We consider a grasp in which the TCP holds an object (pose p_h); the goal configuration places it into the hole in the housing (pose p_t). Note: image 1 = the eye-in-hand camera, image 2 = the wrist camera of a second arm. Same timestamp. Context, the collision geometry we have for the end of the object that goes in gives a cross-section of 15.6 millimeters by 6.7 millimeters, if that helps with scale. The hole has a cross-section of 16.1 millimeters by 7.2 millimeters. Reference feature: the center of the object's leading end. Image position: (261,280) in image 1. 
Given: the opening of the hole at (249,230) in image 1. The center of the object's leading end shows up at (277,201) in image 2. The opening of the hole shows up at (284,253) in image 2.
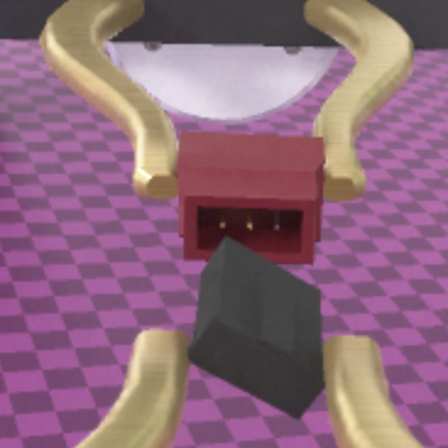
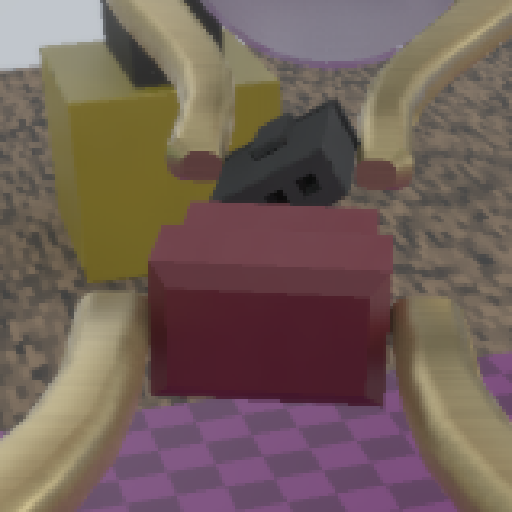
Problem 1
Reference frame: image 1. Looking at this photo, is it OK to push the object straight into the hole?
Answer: No. Tilt the object's back end 3° to the near side, pivoting on its leading end. Twist it 31° counterclockwise, as seen from its back end. Shift the object 1.9 mm left. Then guide it straight in.
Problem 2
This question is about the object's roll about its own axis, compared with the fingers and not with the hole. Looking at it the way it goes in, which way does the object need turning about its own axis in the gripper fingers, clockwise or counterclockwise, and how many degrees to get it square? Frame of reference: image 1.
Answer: 31° counterclockwise
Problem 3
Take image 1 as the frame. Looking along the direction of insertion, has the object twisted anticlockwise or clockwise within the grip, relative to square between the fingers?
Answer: clockwise
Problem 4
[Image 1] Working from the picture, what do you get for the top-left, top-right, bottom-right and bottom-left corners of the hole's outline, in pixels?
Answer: (196,206), (303,210), (301,253), (196,250)
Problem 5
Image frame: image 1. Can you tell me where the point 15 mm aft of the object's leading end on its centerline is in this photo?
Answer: (258,335)
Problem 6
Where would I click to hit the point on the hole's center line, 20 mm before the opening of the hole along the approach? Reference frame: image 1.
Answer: (247,289)
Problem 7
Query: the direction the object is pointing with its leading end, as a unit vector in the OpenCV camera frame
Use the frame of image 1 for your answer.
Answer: [-0.02, -0.60, 0.80]
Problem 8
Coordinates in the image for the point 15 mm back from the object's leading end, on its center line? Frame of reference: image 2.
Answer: (287,167)
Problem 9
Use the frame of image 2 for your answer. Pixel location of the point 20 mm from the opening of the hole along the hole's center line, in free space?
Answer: (295,192)
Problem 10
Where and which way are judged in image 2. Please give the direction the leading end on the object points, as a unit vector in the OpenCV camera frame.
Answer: [-0.05, 0.40, -0.91]
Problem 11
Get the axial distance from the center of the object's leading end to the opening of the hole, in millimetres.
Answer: 16.8
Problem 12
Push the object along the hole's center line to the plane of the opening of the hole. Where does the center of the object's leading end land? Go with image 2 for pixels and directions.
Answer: (266,252)
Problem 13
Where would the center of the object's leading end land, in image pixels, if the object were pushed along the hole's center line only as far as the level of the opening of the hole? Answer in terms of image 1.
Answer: (262,230)
